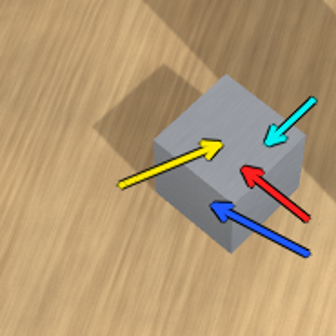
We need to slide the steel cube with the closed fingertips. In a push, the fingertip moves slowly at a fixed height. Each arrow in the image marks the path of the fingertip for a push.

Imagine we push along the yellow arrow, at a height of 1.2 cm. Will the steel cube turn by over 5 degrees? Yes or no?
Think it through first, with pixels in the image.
The push goes from [120, 185] to [218, 144].
In the image, it goes mostly right.
The center of mass is at [228, 164]. Projected to the push's height, it's at [227, 177].
The push's line passes above the center of mass.
Pushing right, above the center of mass, turns it clockwise.
Answer: Yes
